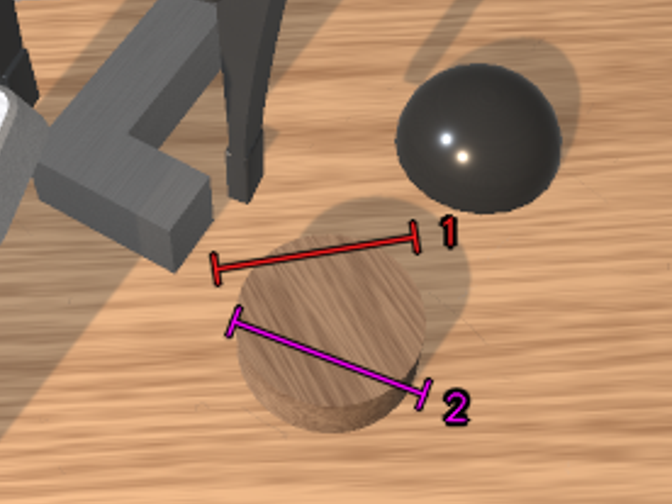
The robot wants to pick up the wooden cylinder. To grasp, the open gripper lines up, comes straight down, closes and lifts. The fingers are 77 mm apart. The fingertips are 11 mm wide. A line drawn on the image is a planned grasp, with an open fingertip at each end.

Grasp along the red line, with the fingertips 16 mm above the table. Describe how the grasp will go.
A finger catches its edge, and pushes it aside.
